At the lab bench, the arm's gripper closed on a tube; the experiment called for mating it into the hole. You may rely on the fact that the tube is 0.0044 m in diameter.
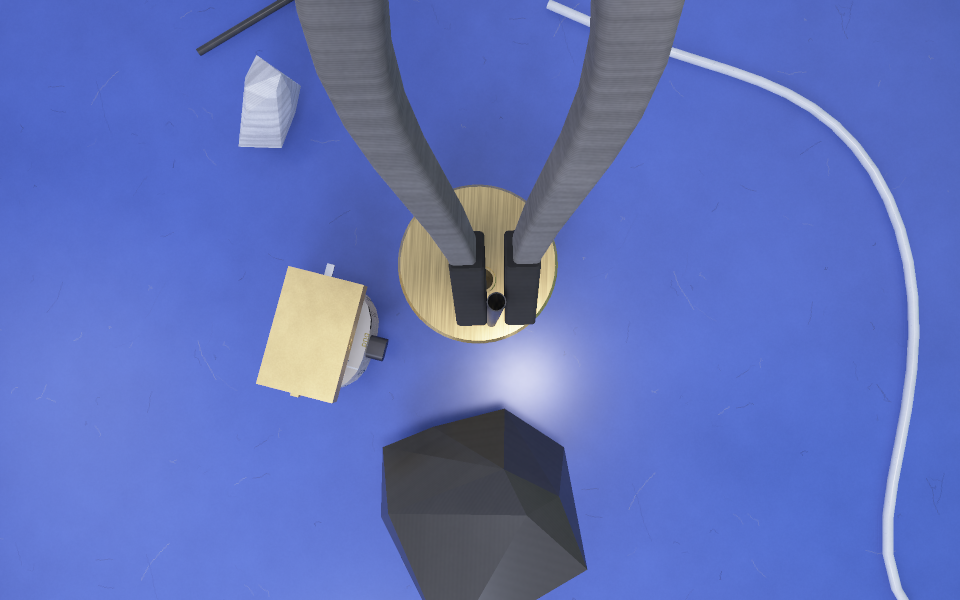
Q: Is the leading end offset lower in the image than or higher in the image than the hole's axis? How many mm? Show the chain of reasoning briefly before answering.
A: Leading end at (491, 322), hole at (482, 279)
Gap along the axis ≈ 10.3 mm
Pushed straight in, it lands at (491, 323)
Its miss has a component of 43.5 px toward the bottom of the picture
Scale that way ≈ 2.09 px/mm
Offset = 43.5 / 2.09 = 20.8 mm
Answer: Lower, 20.8 mm
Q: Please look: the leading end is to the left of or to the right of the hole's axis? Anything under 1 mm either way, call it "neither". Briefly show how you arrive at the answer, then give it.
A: Leading end at (491, 322), hole at (482, 279)
Gap along the axis ≈ 10.3 mm
Pushed straight in, it lands at (491, 323)
Its miss has a component of 9.0 px to the right
Scale that way ≈ 2.09 px/mm
Offset = 9.0 / 2.09 = 4.3 mm
Answer: Right
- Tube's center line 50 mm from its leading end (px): (492, 318)
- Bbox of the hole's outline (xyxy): [471, 268, 493, 290]
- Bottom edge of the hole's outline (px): (482, 290)
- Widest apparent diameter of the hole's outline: 22 px
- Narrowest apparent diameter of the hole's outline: 21 px
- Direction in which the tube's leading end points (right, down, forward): [0.01, 0.07, 1.00]
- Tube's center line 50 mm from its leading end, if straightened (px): (492, 317)
